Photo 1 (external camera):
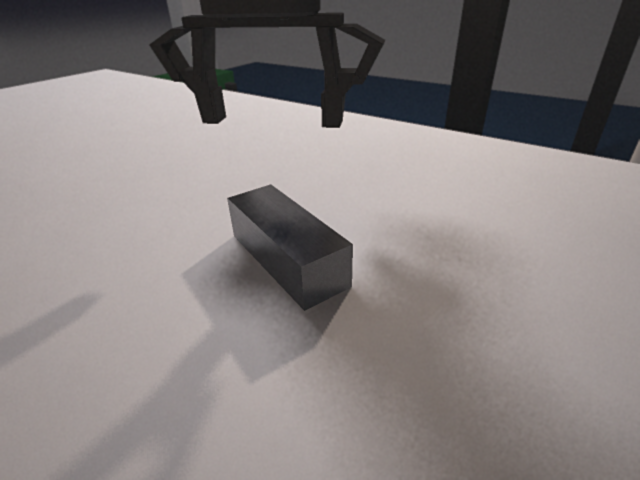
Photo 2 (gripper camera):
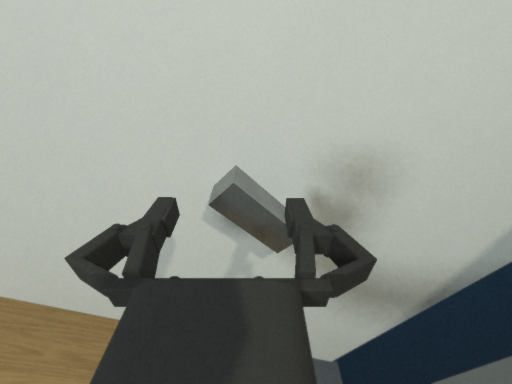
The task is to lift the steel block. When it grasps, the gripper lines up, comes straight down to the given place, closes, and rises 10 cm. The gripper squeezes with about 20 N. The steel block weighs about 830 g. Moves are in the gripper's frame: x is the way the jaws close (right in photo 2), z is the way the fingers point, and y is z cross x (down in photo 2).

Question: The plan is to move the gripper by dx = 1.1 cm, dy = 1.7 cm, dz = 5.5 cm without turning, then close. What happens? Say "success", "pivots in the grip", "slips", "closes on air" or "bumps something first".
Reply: slips
